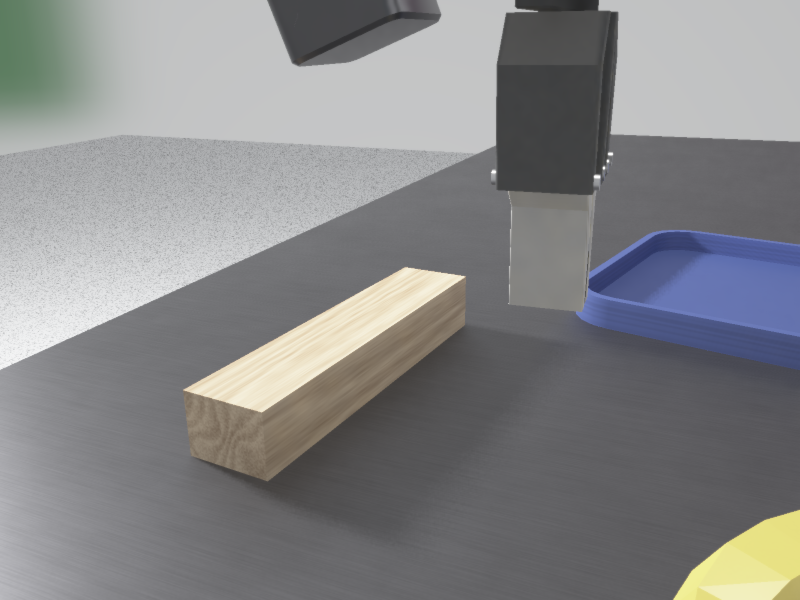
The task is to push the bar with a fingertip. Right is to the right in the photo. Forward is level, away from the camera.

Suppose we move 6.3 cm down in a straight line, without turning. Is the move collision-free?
Yes
